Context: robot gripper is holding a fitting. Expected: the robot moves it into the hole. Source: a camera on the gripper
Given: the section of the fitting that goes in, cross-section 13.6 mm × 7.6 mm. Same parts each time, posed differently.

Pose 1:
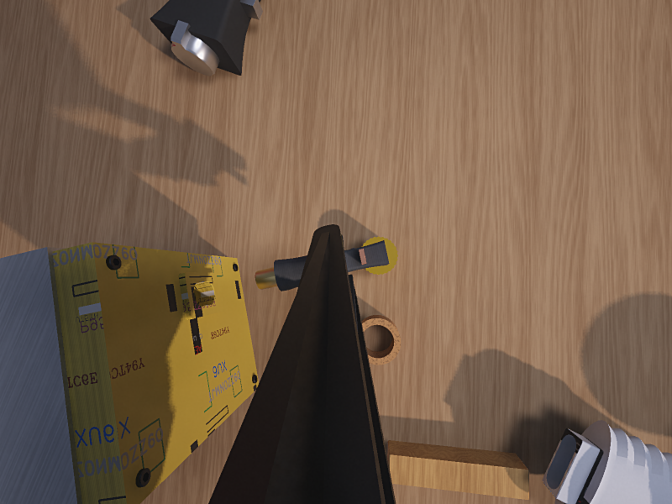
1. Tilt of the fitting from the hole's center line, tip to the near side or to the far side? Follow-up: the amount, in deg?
far side, 0.1 degrees
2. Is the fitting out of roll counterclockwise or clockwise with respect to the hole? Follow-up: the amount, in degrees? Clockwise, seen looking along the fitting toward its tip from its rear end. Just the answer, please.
0.0 degrees
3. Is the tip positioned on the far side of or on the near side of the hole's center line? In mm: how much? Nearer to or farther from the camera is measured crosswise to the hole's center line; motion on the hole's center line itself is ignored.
0.0 mm
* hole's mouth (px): (205, 293)
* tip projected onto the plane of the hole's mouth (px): (204, 291)

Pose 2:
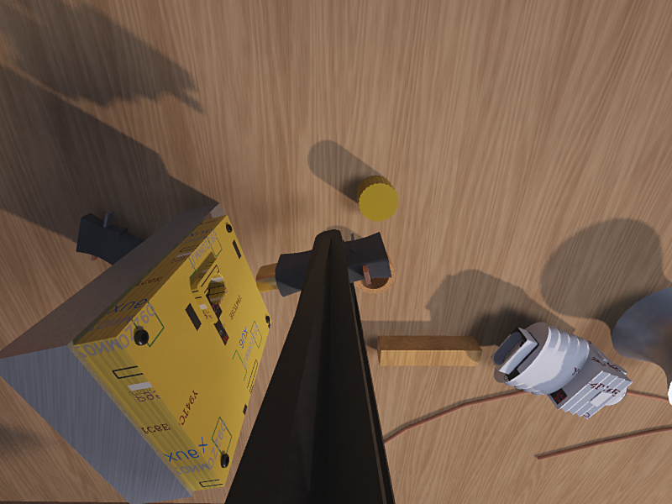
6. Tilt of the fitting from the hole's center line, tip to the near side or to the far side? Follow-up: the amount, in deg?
0.0 degrees
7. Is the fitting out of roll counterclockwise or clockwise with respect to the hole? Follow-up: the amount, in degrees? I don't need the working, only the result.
0.0 degrees
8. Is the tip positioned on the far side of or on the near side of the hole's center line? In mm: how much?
0.0 mm
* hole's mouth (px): (217, 288)
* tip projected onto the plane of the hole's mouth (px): (217, 288)

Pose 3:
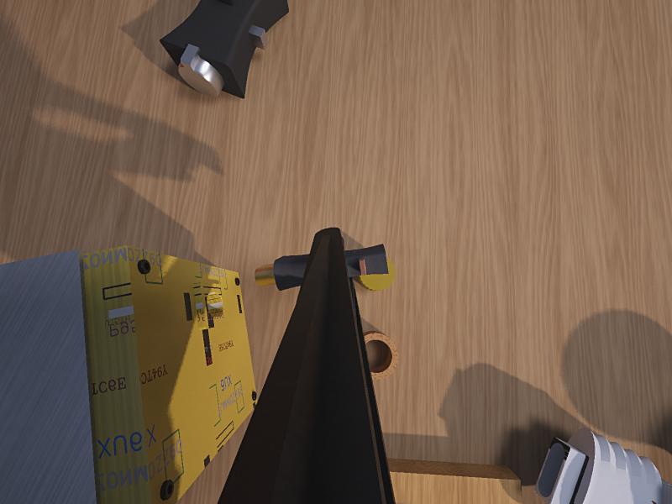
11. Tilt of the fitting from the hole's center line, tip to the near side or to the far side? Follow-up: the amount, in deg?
far side, 7.8 degrees
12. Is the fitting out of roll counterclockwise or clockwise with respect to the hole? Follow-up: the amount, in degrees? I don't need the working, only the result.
counterclockwise, 14.9 degrees
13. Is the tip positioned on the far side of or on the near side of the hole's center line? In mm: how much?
near side, 1.7 mm
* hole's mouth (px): (215, 304)
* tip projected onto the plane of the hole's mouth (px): (210, 285)

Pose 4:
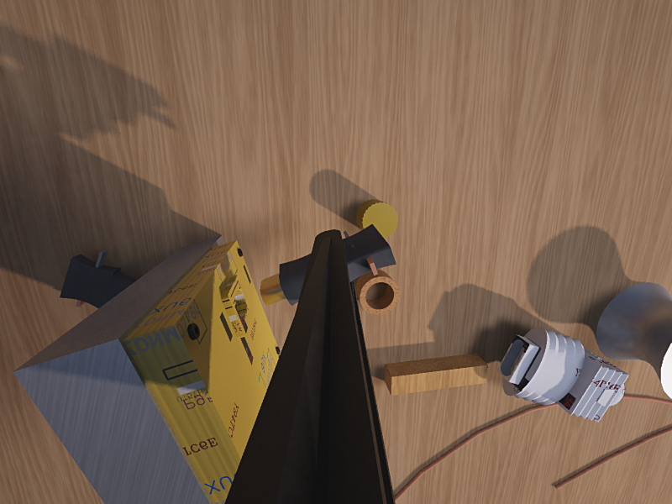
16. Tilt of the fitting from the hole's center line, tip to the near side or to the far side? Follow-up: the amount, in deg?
far side, 4.9 degrees
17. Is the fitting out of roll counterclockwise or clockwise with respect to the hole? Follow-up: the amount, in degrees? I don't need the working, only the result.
counterclockwise, 9.2 degrees
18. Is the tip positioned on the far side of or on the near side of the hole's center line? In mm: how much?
near side, 1.4 mm
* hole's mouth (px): (241, 303)
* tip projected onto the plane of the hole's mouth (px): (239, 300)

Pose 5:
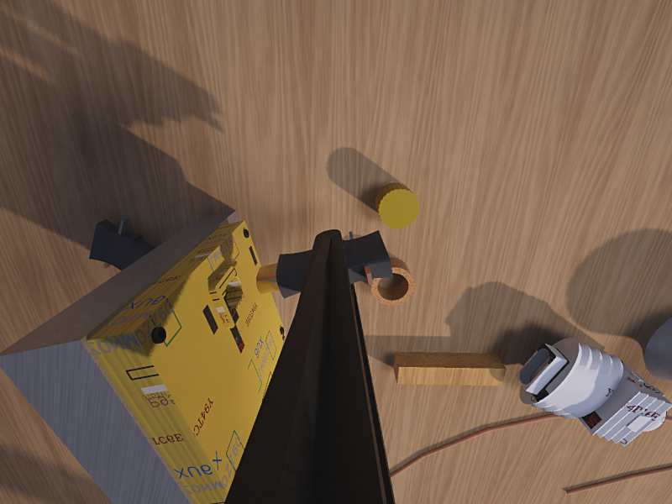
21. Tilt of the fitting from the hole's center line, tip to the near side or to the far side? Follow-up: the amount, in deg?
near side, 2.1 degrees
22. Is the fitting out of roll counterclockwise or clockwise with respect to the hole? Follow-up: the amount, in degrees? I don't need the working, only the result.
counterclockwise, 7.5 degrees
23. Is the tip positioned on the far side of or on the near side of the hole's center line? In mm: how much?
far side, 3.5 mm
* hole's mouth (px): (234, 292)
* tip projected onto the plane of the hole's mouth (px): (237, 285)
